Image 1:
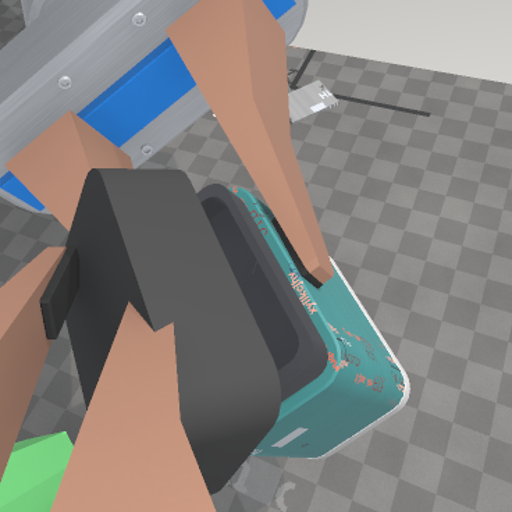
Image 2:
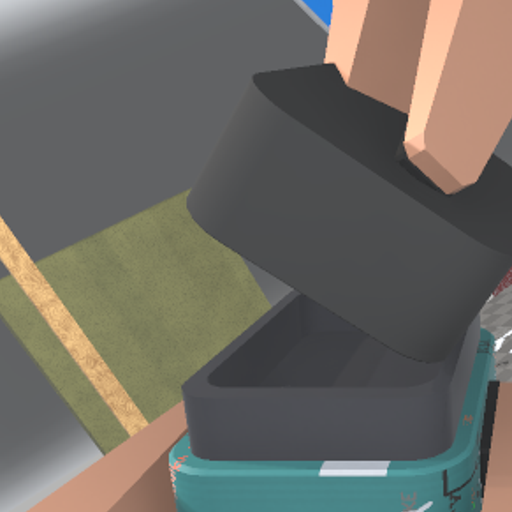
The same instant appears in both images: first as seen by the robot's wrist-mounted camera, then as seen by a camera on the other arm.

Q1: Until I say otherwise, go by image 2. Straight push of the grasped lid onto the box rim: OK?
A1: Not yet. Tilt the grasped lid's tail end 33 degrees to the left and 13 degrees away from the viewer, pivoting on its leading end. Shift the grasped lid 2 mm to the left and 9 mm toward the viewer. Then push it straight on.

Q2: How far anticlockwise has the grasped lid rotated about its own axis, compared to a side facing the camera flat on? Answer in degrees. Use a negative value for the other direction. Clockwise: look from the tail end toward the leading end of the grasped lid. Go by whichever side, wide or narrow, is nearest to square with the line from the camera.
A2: -4

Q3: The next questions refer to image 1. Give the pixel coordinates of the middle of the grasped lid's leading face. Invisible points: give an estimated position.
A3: [193, 321]

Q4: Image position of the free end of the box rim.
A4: [206, 300]

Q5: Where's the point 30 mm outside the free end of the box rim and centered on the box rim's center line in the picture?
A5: [123, 264]

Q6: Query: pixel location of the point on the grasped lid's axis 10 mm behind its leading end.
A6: [146, 327]

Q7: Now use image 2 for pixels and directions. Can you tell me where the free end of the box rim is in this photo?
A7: [357, 329]

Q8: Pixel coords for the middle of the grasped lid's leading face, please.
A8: [362, 238]

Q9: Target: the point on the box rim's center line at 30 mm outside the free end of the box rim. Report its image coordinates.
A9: [341, 129]

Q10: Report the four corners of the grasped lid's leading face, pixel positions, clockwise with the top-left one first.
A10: [161, 207], [309, 142], [482, 257], [438, 380]

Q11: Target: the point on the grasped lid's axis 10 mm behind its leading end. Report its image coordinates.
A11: [394, 188]

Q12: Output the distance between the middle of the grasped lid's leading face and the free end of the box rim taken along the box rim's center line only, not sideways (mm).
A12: 12 mm

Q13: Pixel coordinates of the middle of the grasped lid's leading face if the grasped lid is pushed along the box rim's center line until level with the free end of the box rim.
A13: [367, 311]

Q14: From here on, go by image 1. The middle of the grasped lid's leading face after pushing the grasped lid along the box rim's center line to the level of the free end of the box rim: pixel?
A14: [222, 332]

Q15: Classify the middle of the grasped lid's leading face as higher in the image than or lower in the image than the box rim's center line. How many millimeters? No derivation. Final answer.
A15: Lower, 5 mm

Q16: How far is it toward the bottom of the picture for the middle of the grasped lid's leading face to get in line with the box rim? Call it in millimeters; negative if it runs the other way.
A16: -5
